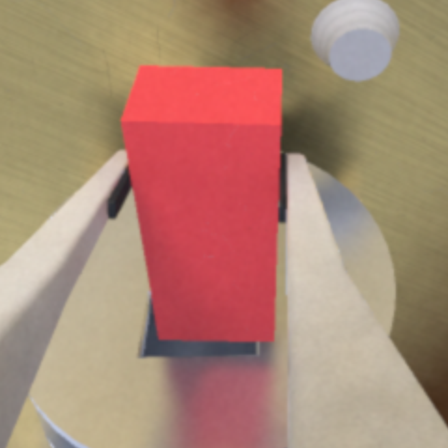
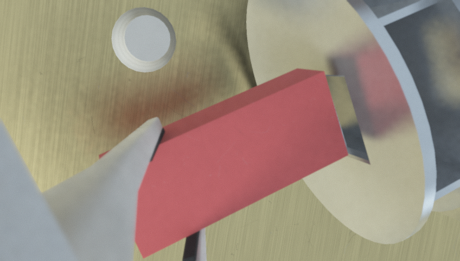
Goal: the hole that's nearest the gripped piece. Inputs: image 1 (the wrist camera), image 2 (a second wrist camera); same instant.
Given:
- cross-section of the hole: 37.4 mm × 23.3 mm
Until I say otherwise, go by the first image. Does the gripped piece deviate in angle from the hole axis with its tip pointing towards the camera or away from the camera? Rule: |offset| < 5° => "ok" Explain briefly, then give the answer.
If it were straight, the gripped piece would be seen about 34° from end-on
It's seen about 34° from end-on
Its back end leans 34 - 34 = 0°
Answer: ok

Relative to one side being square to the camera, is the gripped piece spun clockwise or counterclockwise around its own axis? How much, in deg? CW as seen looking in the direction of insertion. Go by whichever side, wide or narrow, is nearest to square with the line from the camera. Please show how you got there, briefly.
Across its tip, its midline runs from [164, 308] to [275, 310]
Square to the camera, that would run from [163, 315] to [274, 303]
So it's rolled about 8° clockwise
Answer: clockwise, 8°

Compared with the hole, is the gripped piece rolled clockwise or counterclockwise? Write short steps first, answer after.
Across its tip, its midline runs from [164, 308] to [275, 310]
Matched to the hole, that would run from [164, 310] to [275, 308]
So it's rolled about 2° clockwise
Answer: clockwise

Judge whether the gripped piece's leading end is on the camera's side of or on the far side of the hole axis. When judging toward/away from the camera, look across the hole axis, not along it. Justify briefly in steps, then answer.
The first image: tip at [219, 309], hole at [201, 321]
The second image: tip at [322, 110], hole at [340, 117]
Let g be the gap along the axis, d the offset away from the first image's camera, and s the offset to the right in the first image
s ≈ 6.5 mm
In the first image it looks 2.9 mm out along the axis: 0.55 g + 0.84 d - 0.02 s = 2.9
In the second image it looks 5.4 mm out along the axis: 0.89 g + 0.44 d - 0.1 s = 5.4
Solving: g = 7.4 mm, d = -1.2 mm
Answer: camera's side

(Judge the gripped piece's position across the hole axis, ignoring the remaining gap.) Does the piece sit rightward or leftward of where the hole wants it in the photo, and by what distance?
Rightward, 6.5 mm

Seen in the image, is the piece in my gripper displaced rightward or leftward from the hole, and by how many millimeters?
Rightward, 6.5 mm

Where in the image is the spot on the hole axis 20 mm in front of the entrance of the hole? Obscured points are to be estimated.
[197, 285]

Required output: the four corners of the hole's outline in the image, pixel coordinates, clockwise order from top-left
[150, 293], [256, 291], [256, 353], [140, 355]

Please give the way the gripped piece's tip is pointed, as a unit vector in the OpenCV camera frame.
[-0.03, 0.80, 0.60]

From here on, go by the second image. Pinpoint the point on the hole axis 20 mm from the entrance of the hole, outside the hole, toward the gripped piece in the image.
[300, 136]

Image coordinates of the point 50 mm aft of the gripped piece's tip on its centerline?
[215, 160]

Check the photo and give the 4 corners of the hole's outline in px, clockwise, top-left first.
[314, 76], [343, 77], [368, 162], [338, 151]

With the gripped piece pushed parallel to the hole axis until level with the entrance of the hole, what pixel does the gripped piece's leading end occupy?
[336, 103]

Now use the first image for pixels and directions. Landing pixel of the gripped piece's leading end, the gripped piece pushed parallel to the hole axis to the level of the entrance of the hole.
[220, 322]
